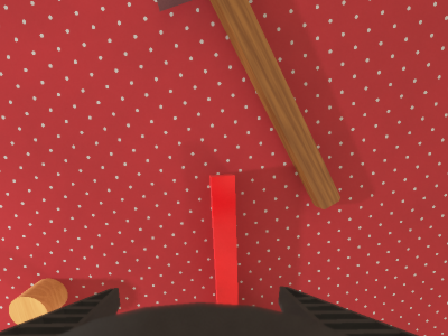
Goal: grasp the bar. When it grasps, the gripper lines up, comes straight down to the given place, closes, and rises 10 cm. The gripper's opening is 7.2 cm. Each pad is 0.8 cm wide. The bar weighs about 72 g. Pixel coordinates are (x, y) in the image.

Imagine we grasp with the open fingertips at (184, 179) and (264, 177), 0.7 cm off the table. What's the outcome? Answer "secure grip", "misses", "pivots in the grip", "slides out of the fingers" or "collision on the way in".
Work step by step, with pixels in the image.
Way in: clear.
The fingers overlap it by 2.1 cm from their tips.
Width at the pads: 1.9 cm
Once gripped, the pads press on it head-on.
Weight: about 72 g
Center of mass: (224, 253), 7.1 cm horizontally from the middle of where it's gripped
The pads can hold that.
Answer: secure grip
